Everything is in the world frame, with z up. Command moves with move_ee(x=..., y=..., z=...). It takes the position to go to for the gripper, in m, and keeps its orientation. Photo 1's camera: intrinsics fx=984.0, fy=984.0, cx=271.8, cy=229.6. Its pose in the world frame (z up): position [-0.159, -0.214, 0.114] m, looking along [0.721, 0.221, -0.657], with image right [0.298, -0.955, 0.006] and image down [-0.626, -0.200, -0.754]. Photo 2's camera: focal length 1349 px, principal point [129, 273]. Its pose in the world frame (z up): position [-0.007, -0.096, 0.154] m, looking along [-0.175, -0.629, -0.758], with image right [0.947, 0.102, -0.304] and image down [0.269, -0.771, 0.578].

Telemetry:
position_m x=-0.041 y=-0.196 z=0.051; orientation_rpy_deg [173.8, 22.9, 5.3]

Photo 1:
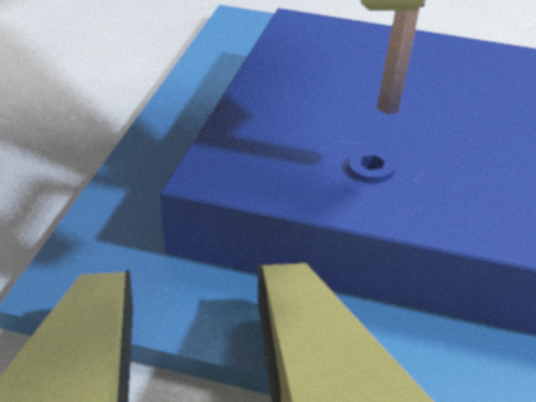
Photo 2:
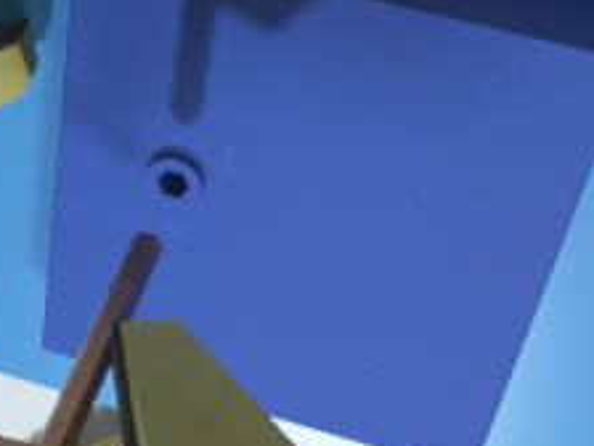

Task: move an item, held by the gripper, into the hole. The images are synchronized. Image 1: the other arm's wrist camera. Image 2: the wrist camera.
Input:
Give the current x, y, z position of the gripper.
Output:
x=-0.041 y=-0.196 z=0.051
